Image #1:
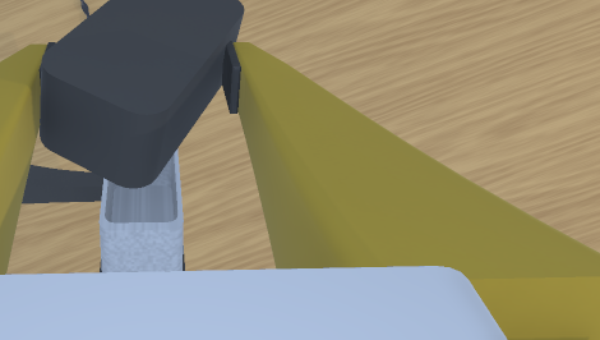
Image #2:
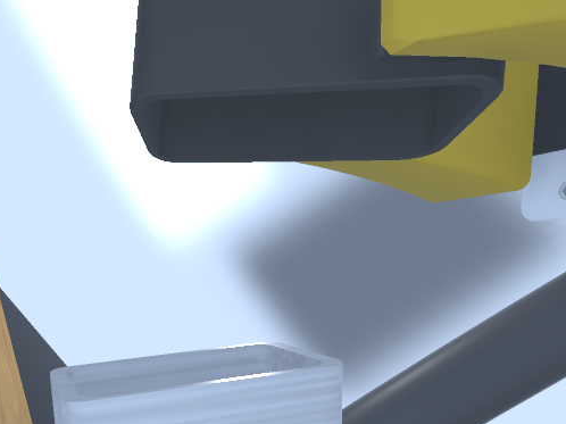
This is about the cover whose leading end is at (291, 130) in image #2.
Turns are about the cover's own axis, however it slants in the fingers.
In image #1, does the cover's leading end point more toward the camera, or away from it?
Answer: away

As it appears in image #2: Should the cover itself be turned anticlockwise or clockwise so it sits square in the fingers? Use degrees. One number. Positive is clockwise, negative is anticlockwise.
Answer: 29

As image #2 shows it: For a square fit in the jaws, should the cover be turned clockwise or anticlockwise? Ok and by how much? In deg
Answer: 29° clockwise

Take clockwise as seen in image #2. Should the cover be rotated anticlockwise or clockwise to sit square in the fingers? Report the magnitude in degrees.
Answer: 29° clockwise

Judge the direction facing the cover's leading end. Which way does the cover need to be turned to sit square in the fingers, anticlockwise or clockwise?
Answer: clockwise
